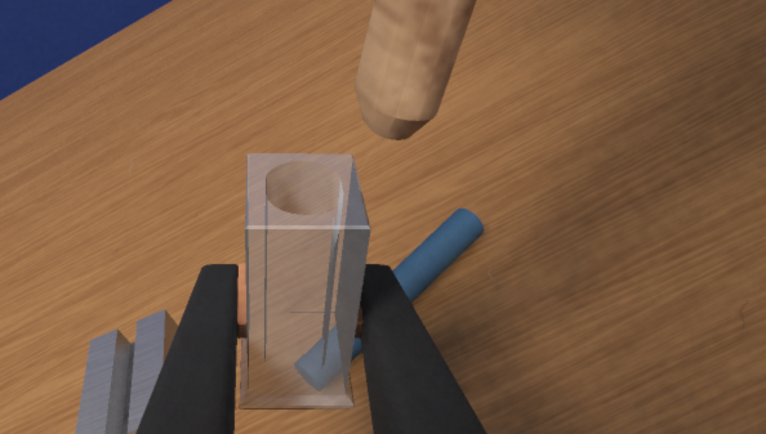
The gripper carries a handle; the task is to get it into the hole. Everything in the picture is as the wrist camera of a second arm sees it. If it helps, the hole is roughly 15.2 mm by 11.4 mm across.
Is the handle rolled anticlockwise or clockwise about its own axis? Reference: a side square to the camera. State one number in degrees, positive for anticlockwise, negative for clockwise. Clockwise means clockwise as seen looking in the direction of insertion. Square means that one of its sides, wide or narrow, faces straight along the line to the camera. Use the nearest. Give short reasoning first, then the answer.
Across its leading end, its midline runs from (367, 126) to (404, 125)
Square to the camera, that would run from (366, 120) to (406, 131)
So it's rolled about 33° anticlockwise
Answer: 33
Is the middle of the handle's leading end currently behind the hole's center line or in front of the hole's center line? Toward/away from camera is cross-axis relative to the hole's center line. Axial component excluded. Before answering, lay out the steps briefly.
Leading end at (386, 126), hole at (303, 186)
Gap along the axis ≈ 10.9 mm
Pushed straight in, it lands at (375, 195)
Its miss has a component of 3.2 px toward the viewer
Scale that way ≈ 3.58 px/mm
Offset = 3.2 / 3.58 = 0.9 mm
Answer: in front
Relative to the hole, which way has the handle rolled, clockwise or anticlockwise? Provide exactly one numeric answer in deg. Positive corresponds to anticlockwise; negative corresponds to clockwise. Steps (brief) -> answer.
Across its leading end, its midline runs from (367, 126) to (404, 125)
Matched to the hole, that would run from (366, 123) to (406, 128)
So it's rolled about 17° anticlockwise
Answer: 17
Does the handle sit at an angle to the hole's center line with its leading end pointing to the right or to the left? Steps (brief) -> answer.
Leading end at (386, 126)
10 mm back along its center line: (408, 50)
If it were straight, that would be at (398, 49)
The difference has a component of 10.6 px to the right
At about 8.26 px/mm, that's 10.6 / 8.26 = 1.3 mm
Its back end leans asin(1.3 / 10) = 7° that way, so its leading end points to the left
Answer: left
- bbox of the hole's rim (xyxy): [265, 161, 343, 214]
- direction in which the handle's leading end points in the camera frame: [-0.14, 0.73, 0.67]
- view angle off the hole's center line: 59 deg
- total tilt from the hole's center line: 7 deg
